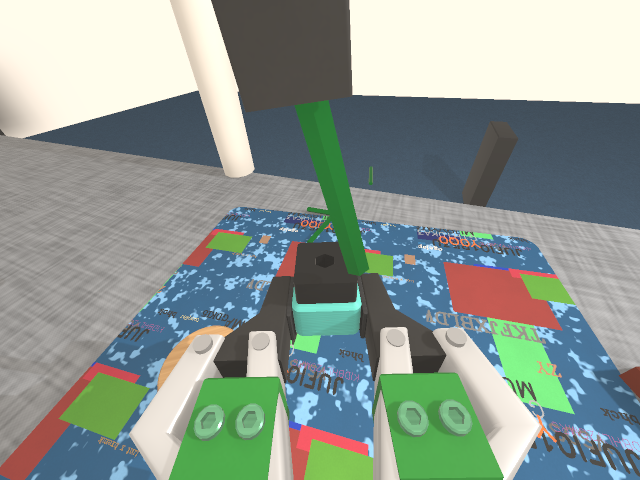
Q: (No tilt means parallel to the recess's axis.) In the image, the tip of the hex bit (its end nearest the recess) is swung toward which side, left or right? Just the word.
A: right
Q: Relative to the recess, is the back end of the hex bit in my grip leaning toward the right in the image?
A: No
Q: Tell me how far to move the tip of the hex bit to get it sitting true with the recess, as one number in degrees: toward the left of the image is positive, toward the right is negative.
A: 14°
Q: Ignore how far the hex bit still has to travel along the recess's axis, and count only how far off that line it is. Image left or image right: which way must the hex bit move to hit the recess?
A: Image left
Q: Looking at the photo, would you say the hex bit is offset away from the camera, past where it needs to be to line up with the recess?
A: No
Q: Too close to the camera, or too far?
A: Too close.
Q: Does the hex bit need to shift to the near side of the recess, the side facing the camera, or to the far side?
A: far
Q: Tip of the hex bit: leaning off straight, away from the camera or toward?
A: Away
